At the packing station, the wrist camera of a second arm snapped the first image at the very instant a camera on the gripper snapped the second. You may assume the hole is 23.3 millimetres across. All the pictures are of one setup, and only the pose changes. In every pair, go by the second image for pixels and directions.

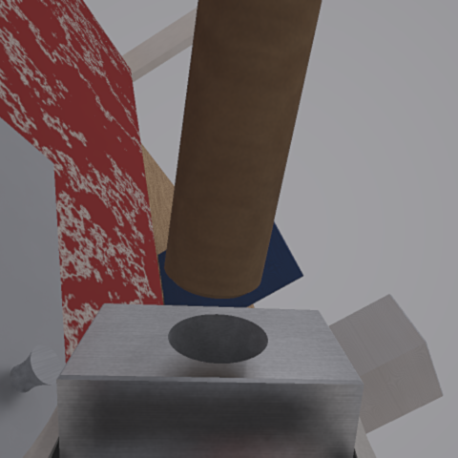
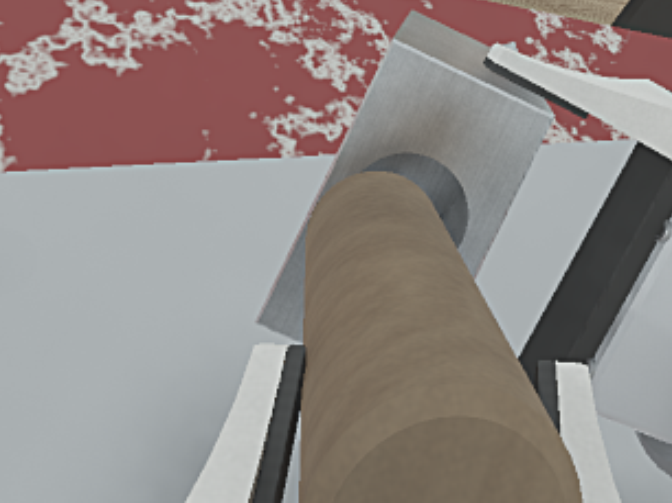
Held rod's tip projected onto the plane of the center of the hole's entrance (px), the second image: (379, 214)
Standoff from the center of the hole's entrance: 13 mm

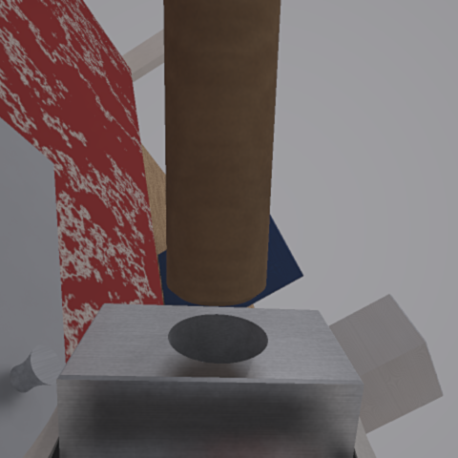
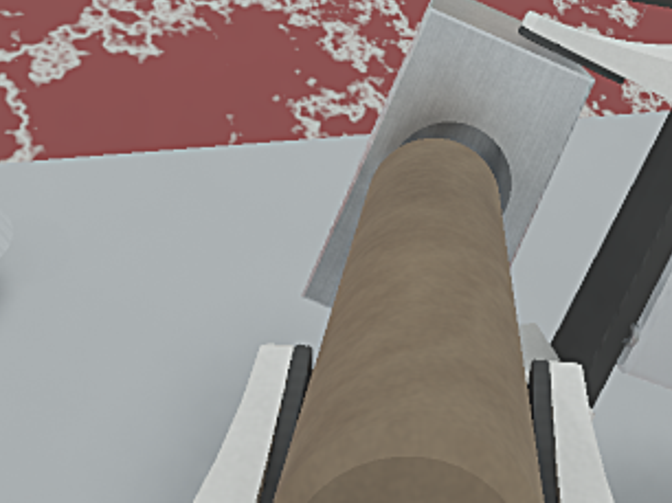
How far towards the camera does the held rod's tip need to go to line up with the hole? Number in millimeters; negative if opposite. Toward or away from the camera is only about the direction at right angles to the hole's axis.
0
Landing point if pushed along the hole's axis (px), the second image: (435, 183)
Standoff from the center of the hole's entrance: 11 mm

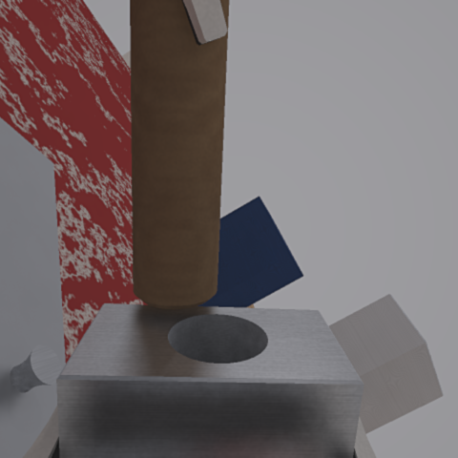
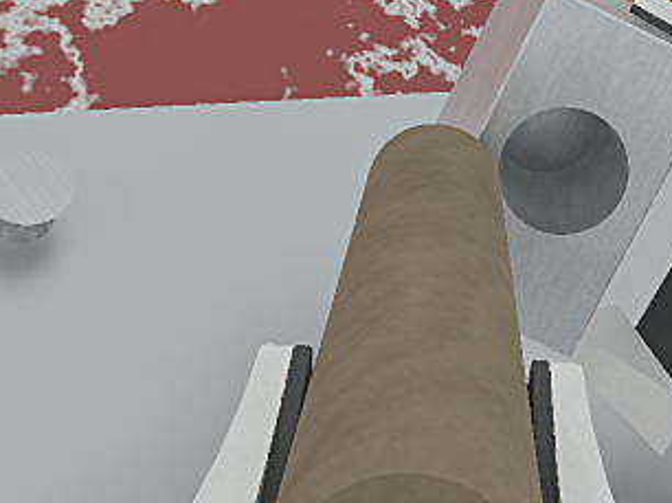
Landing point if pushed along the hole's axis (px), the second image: (434, 181)
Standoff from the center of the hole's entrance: 2 mm

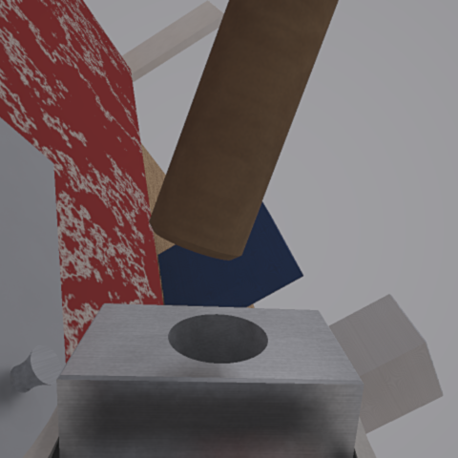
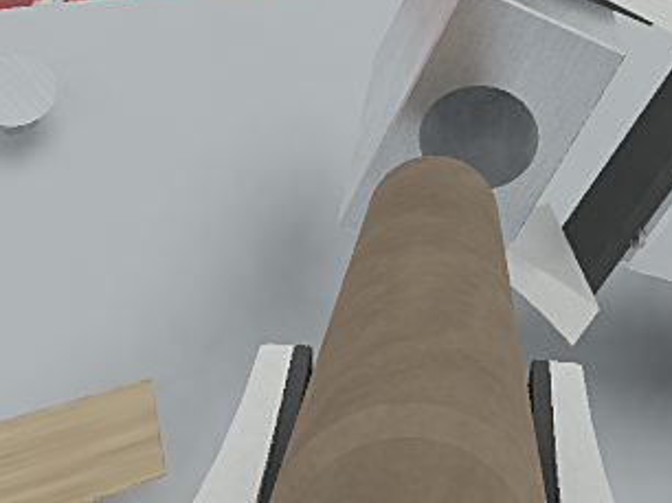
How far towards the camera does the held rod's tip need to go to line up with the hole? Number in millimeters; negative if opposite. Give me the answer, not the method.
+4
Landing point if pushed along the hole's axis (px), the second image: (437, 155)
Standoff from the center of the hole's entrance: 20 mm
